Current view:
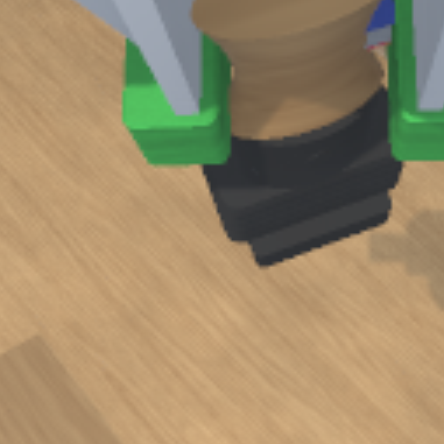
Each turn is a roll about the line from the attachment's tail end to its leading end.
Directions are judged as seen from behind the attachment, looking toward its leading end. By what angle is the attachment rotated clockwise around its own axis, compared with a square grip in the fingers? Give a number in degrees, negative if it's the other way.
-20
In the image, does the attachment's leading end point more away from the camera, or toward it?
away
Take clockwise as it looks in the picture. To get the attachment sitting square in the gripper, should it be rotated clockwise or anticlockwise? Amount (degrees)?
clockwise, 20 degrees
